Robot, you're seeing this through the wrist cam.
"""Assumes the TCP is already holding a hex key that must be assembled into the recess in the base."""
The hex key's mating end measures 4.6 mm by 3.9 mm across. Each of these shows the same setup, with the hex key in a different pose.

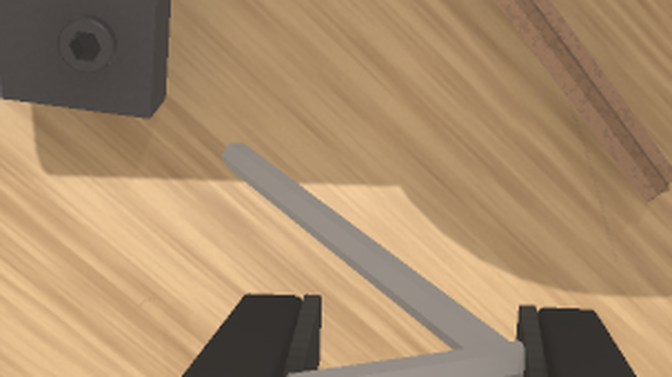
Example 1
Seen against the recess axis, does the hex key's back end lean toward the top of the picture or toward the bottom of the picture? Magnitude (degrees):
4 deg down
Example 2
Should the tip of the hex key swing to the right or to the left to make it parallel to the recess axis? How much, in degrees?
31 deg right
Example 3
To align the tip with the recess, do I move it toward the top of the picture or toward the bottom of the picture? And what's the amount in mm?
13.6 mm up
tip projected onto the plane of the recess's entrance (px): x=246, y=127

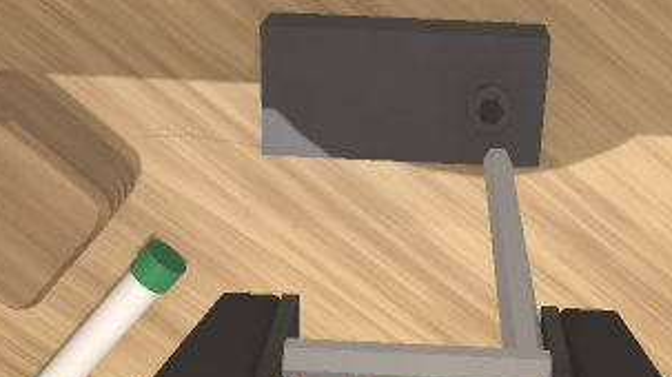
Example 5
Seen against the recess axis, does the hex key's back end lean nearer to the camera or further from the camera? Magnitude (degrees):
0 deg
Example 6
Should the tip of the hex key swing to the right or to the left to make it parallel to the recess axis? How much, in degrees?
0 deg
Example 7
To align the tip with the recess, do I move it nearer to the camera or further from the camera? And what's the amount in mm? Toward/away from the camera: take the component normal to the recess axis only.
0.0 mm
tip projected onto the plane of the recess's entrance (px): x=490, y=111

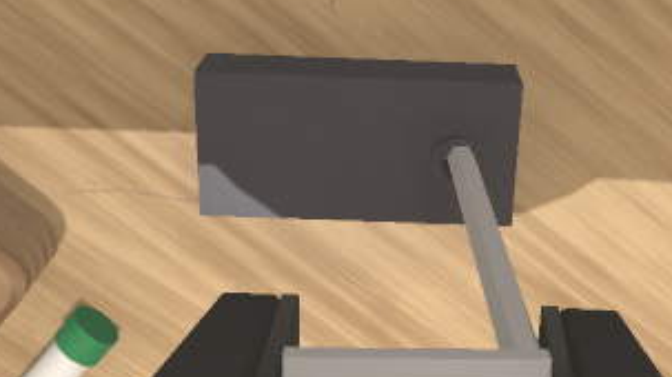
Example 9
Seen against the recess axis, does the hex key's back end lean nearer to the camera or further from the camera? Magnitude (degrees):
1 deg further
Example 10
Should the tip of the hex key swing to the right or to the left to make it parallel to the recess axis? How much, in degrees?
3 deg right
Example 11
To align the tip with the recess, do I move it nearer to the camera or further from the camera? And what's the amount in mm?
2.4 mm further
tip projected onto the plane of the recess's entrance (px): x=459, y=151

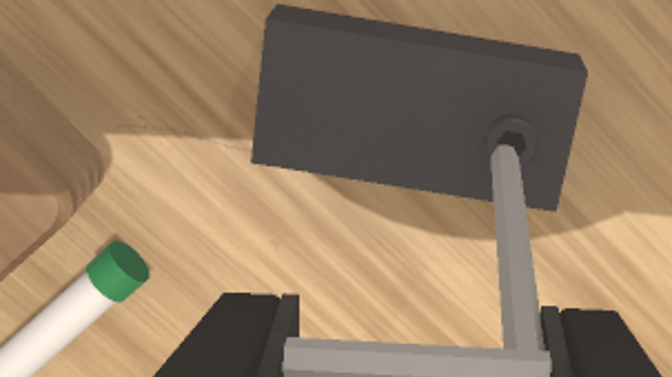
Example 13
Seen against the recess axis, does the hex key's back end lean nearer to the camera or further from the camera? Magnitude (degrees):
0 deg
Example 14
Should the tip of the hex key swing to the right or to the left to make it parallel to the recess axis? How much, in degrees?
1 deg left
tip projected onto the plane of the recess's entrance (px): x=502, y=145

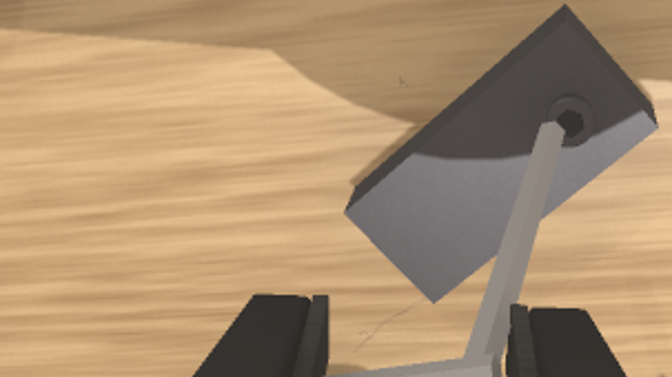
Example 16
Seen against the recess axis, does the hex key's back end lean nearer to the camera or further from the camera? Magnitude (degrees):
2 deg further
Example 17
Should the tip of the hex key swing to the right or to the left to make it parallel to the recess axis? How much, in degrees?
6 deg left
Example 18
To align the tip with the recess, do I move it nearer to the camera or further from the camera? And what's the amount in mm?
3.5 mm further
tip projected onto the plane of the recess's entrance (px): x=551, y=104

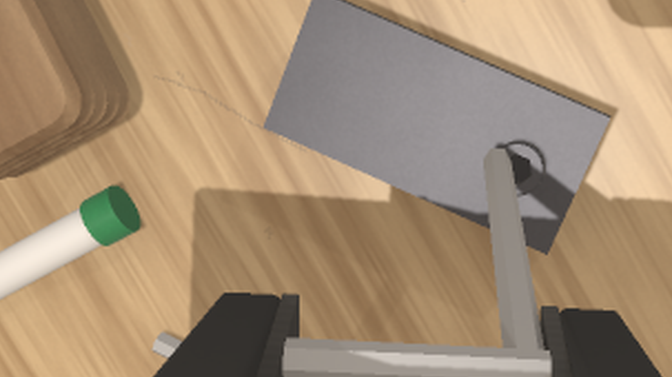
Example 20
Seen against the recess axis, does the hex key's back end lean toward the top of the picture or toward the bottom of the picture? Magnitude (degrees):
14 deg down
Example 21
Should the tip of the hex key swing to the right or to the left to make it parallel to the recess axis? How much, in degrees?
8 deg right
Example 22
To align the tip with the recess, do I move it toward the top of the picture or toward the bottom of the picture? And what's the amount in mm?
1.7 mm down
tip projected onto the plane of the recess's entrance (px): x=498, y=158

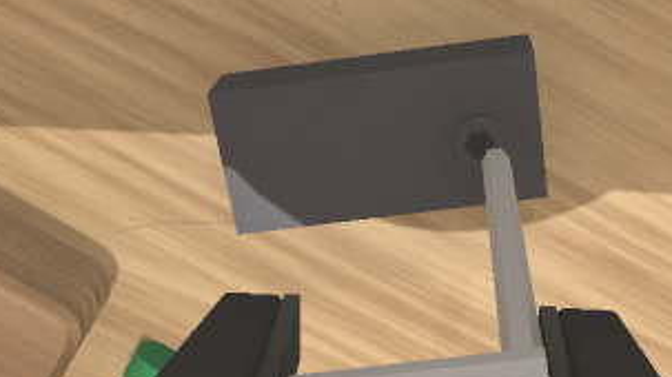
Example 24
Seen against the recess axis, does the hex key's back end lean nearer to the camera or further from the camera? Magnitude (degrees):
0 deg
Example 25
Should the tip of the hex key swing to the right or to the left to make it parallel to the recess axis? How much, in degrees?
0 deg
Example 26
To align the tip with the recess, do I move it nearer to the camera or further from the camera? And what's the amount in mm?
2.3 mm nearer
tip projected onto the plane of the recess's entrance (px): x=495, y=156

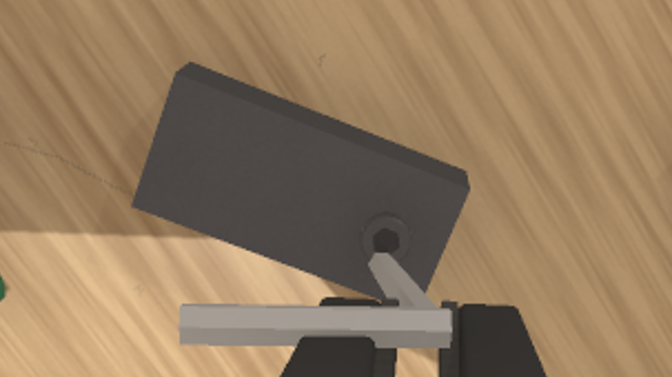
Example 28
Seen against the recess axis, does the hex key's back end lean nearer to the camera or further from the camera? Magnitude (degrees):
13 deg nearer
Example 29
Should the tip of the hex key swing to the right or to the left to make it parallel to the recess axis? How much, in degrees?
4 deg right
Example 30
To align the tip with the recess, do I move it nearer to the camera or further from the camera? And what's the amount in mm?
1.6 mm nearer
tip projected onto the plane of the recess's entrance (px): x=382, y=250
